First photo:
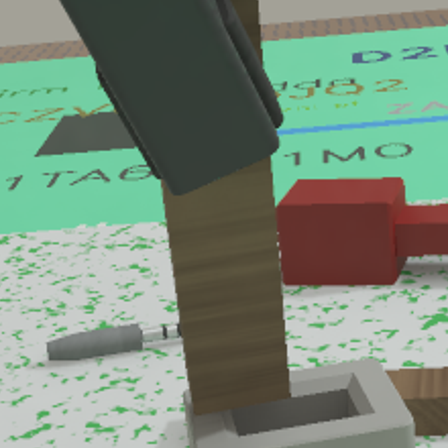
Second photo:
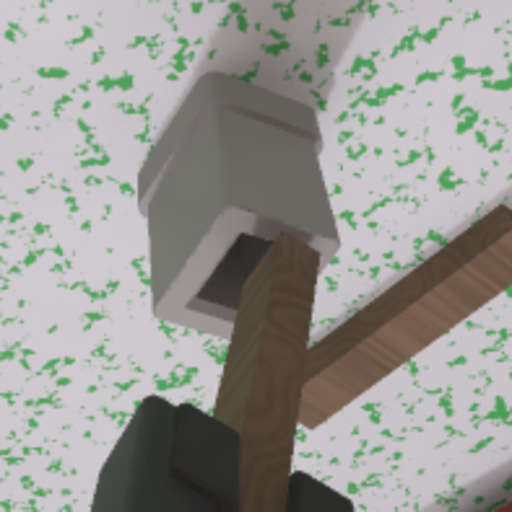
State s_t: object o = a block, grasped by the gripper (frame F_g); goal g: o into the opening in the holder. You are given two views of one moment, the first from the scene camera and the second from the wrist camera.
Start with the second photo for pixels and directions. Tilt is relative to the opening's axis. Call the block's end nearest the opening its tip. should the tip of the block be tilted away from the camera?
no

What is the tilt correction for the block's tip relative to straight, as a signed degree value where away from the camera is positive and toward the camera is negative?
-13°

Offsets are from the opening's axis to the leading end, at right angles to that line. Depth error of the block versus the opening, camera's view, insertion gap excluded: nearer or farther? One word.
nearer

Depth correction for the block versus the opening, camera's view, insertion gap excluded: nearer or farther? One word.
farther

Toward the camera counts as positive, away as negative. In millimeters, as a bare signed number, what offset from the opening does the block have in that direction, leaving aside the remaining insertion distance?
4.5

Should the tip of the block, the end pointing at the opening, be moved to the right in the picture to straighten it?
No

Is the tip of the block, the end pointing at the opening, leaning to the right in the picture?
Yes

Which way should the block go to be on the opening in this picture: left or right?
left
